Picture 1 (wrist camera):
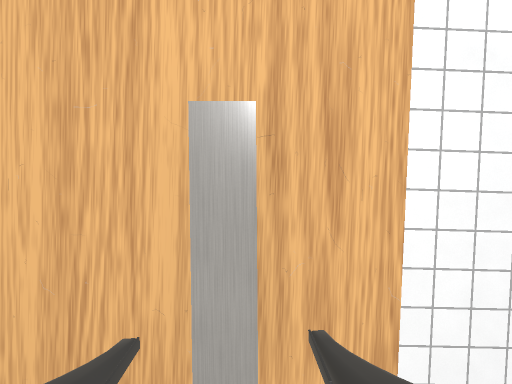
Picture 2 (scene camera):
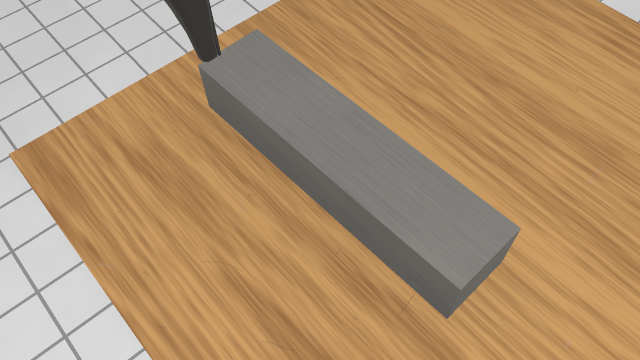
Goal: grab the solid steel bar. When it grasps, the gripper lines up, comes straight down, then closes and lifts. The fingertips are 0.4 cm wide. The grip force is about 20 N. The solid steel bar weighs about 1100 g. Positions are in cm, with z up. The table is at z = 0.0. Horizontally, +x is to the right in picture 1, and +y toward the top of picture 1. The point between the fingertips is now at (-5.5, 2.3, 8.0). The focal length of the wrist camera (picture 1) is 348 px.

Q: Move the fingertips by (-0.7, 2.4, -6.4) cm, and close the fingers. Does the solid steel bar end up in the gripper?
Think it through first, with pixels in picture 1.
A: Open fingertips: (162, 243) and (274, 239)
Their height above the table: 1.6 cm
Way in: clear.
The fingers overlap it by 1.1 cm from their tips.
Width at the pads: 3.3 cm
Once gripped, the pads press on it head-on.
Weight: about 1100 g
Center of mass: (225, 241), 0.2 cm horizontally from the middle of where it's gripped
The pads can hold that.
Answer: Yes
